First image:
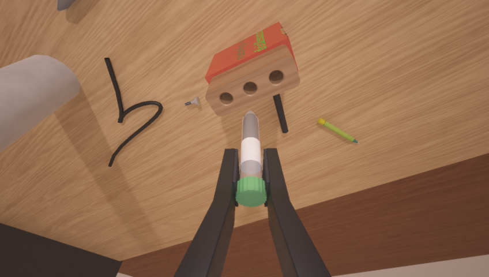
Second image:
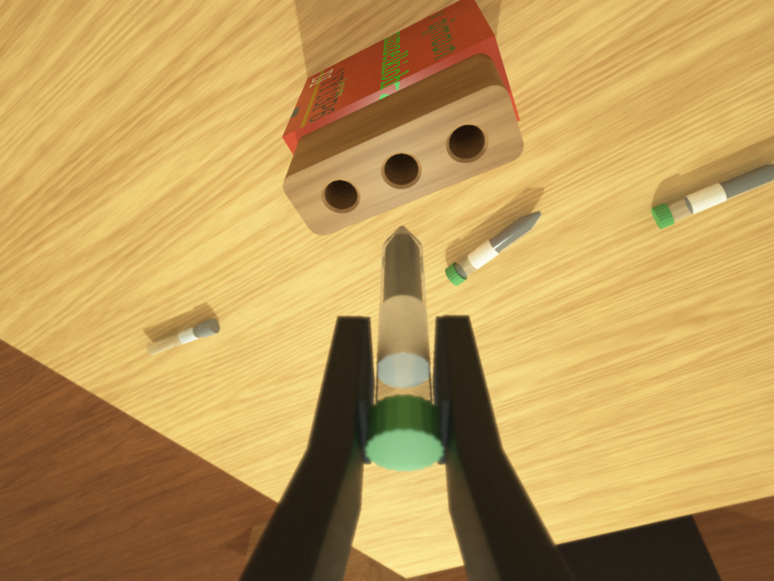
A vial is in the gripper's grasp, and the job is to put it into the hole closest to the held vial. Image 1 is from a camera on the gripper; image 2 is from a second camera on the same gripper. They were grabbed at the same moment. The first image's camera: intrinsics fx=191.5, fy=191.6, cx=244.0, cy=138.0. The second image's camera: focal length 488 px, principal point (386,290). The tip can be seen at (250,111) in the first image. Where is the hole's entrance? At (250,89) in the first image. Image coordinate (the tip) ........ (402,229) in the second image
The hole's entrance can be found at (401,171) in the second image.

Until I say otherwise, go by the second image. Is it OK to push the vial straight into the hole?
Yes. It's lined up and straight, so slide it straight in.
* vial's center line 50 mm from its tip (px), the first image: (250,163)
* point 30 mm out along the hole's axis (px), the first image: (250,107)
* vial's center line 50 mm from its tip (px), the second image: (403,360)
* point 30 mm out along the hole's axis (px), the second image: (401,217)
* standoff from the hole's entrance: 36.4 mm
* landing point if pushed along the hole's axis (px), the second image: (401,171)
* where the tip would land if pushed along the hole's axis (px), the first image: (250,89)
